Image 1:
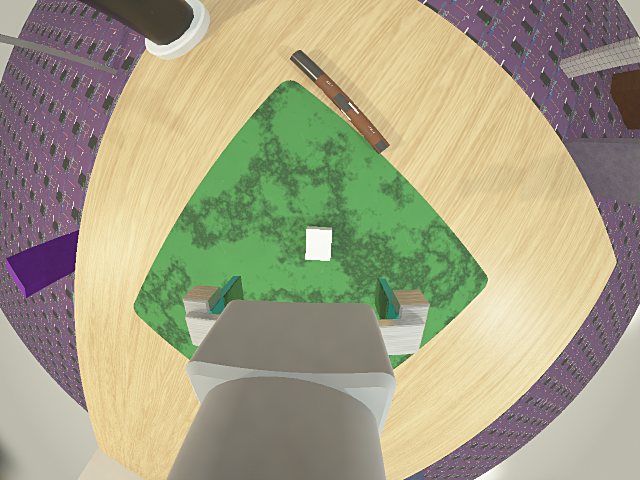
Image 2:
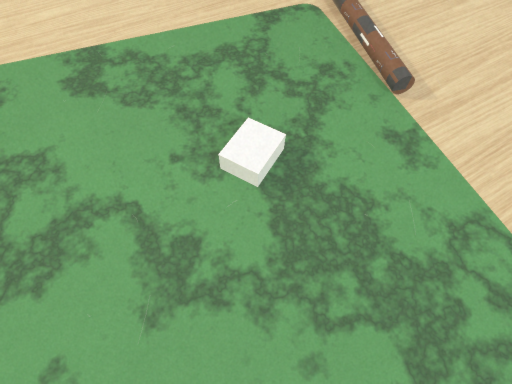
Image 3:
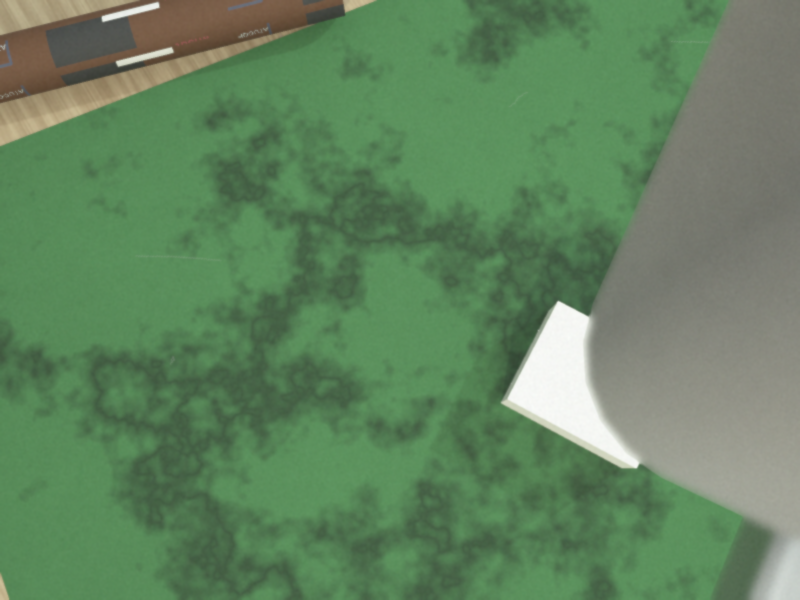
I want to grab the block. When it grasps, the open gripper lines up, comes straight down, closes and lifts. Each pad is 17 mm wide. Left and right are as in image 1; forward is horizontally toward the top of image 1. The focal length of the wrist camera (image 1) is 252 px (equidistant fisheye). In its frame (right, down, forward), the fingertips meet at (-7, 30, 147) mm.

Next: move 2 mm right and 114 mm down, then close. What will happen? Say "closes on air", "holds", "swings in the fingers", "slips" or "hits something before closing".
closes on air
